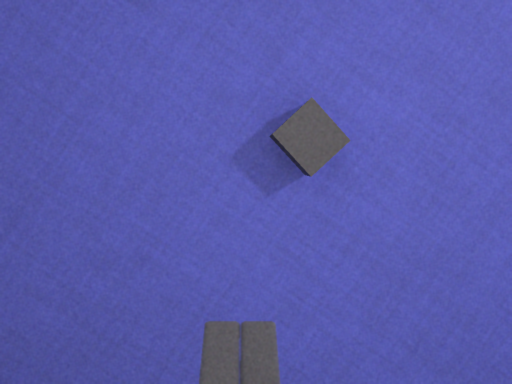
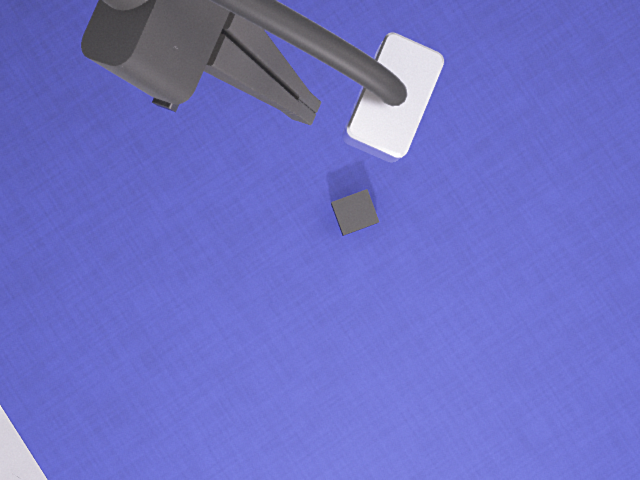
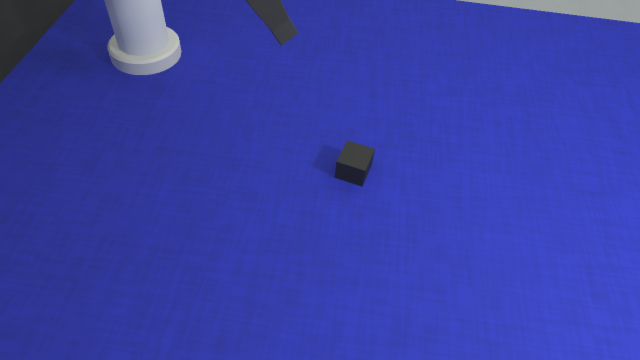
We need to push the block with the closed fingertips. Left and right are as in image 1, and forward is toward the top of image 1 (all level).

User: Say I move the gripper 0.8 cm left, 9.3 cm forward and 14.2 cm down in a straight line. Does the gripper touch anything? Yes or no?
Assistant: No
